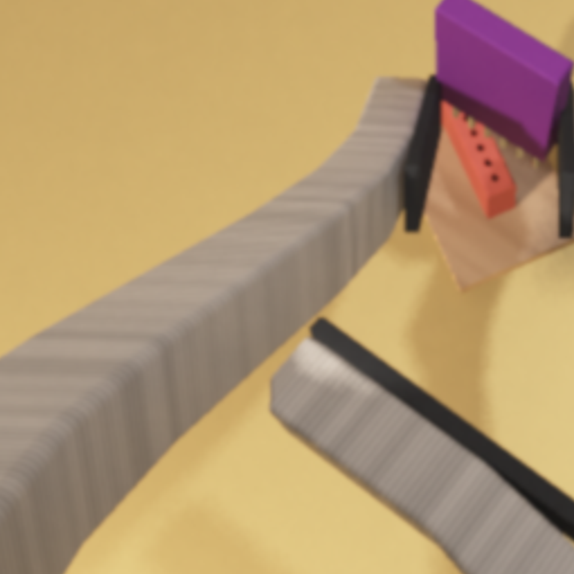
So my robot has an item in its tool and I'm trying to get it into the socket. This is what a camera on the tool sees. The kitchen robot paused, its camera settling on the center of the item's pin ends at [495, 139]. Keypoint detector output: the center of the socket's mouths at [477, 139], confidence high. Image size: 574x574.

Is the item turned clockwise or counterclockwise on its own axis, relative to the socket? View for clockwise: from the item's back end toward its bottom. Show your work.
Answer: Across its bottom, its midline runs from [453, 114] to [537, 165]
Matched to the socket, that would run from [475, 98] to [516, 182]
So it's rolled about 32° counterclockwise
=> counterclockwise
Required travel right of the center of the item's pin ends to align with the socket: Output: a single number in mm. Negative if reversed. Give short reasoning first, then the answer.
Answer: Bottom at [495, 139], socket at [477, 139]
Gap along the axis ≈ 13.6 mm
Pushed straight in, it lands at [495, 172]
Its miss has a component of 17.2 px right
Scale that way ≈ 6.89 px/mm
Offset = 17.2 / 6.89 = 2.5 mm
=> -2.5
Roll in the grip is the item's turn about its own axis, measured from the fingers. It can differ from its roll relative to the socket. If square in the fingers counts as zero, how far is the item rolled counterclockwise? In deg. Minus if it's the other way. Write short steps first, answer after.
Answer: Across its bottom, its midline runs from [453, 114] to [537, 165]
Square in the fingers, that would run from [445, 136] to [545, 143]
So it's rolled about 30° clockwise
=> -30
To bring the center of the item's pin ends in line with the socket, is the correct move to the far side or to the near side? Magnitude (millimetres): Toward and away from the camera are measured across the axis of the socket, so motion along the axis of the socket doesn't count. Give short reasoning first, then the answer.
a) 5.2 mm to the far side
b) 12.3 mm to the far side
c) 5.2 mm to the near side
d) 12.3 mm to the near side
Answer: Bottom at [495, 139], socket at [477, 139]
Gap along the axis ≈ 13.6 mm
Pushed straight in, it lands at [495, 172]
Its miss has a component of 33.1 px to the near side
Scale that way ≈ 6.42 px/mm
Offset = 33.1 / 6.42 = 5.2 mm
=> a
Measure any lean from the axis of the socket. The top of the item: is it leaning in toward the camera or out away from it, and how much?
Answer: Out away from the camera, 2 degrees
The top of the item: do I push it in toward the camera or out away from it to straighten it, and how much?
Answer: In toward the camera, 2 degrees
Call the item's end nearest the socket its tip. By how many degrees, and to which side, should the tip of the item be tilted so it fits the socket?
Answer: 2° to the right
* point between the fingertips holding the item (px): [501, 105]
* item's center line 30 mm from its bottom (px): [504, 34]
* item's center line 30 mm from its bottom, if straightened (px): [495, 44]
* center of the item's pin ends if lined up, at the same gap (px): [476, 104]
